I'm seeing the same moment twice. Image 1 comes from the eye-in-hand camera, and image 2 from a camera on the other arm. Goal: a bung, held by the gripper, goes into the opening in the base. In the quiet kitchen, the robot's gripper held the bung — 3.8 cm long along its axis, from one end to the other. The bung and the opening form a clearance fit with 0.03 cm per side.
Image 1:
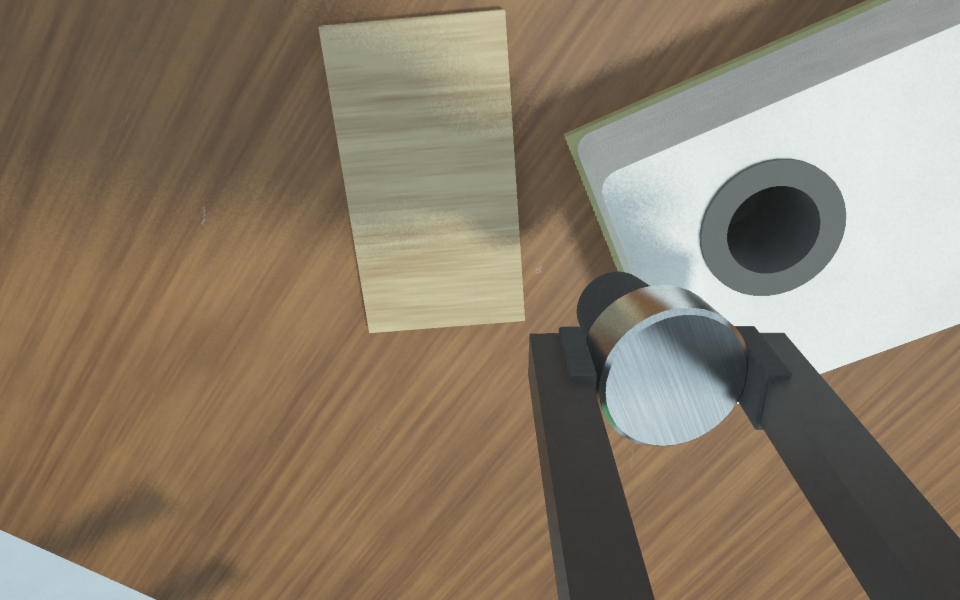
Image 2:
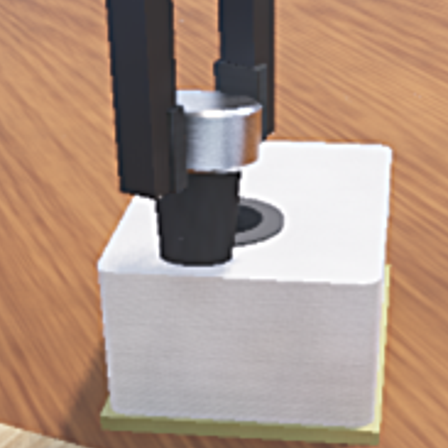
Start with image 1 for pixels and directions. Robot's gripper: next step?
Swing the bung's back end 8° to the left and 2° toward the bottom of the picture, pivoting on its tip. Shift the bung 38.4 mm to the right and 16.5 mm toward the top of the picture. Then push it straight in.
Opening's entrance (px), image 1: (773, 230)
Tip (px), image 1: (613, 307)
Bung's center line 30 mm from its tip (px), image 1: (661, 364)
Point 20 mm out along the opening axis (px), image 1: (809, 261)
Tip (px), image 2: (196, 256)
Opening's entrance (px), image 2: (223, 218)
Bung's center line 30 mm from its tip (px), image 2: (197, 133)
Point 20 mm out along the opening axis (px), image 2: (221, 149)
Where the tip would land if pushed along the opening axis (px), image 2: (197, 284)
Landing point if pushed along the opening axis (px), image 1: (608, 294)

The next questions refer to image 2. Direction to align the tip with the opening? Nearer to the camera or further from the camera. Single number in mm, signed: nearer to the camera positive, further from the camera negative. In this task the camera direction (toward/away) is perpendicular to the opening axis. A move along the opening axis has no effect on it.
-41.1

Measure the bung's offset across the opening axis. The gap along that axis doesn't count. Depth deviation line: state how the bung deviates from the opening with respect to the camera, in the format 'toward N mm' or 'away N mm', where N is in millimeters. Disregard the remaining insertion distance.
toward 41.1 mm
